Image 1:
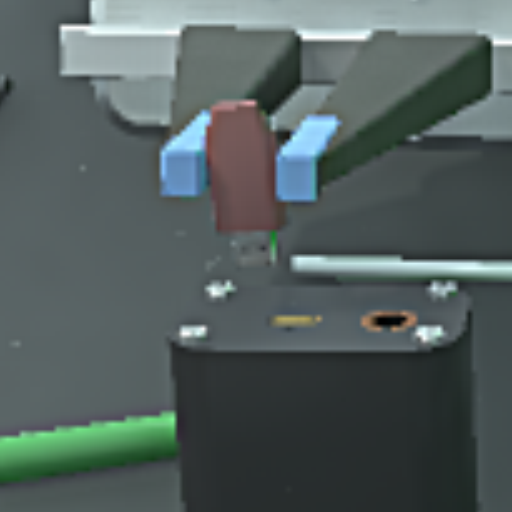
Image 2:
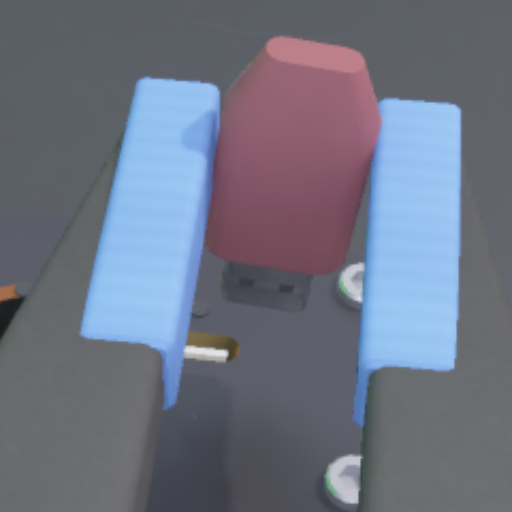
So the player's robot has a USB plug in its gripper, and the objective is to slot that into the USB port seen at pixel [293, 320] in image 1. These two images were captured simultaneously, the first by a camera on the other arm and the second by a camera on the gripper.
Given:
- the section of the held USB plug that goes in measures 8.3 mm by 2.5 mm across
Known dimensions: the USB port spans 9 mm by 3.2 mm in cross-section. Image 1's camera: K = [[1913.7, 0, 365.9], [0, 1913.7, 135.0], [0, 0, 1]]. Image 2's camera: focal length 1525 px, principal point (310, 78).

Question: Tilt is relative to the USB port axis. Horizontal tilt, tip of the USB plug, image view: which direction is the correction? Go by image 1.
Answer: Left

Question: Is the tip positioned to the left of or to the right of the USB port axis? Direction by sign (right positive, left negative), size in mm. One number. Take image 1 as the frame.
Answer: -5.8

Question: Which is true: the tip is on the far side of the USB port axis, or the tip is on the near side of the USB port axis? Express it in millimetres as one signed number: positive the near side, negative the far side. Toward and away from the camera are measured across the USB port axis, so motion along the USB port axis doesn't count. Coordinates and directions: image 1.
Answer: -2.8

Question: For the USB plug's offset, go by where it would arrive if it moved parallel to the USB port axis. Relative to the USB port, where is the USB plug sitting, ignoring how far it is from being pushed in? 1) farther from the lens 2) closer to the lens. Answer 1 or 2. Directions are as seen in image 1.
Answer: 1
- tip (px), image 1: (257, 264)
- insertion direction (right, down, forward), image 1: [0.05, 0.97, 0.25]
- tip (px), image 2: (262, 298)
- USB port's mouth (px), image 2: (193, 345)
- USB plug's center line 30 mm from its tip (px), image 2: (315, 57)
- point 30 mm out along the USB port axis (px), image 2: (208, 128)
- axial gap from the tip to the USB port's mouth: 10.2 mm
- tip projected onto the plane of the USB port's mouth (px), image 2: (255, 365)
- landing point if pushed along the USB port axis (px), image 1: (261, 317)
